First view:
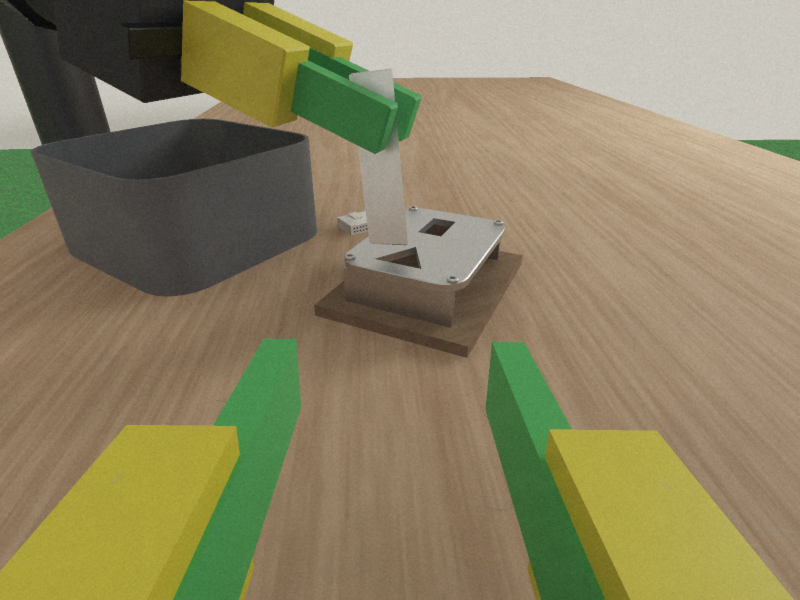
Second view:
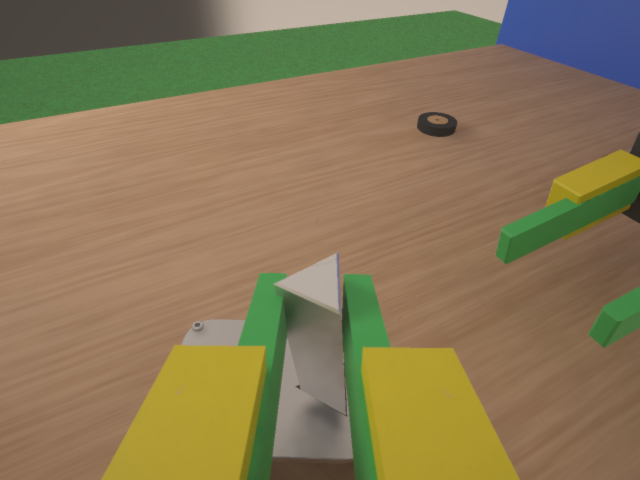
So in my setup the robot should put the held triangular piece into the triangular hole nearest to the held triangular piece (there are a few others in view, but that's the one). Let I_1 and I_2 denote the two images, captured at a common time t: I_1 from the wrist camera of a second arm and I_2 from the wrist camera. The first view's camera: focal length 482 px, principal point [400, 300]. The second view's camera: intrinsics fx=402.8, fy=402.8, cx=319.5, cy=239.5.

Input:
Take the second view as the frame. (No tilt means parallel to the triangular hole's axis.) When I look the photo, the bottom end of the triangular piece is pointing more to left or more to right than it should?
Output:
right
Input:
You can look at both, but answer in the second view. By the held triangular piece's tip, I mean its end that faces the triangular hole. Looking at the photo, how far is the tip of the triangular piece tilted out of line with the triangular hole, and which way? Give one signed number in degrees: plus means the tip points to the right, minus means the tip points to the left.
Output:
4°
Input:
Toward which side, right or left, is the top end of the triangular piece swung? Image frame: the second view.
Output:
left
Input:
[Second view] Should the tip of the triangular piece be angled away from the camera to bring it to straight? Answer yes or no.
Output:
no
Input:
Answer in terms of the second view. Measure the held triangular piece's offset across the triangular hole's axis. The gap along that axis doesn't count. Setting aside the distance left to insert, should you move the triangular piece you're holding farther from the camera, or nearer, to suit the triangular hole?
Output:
Farther
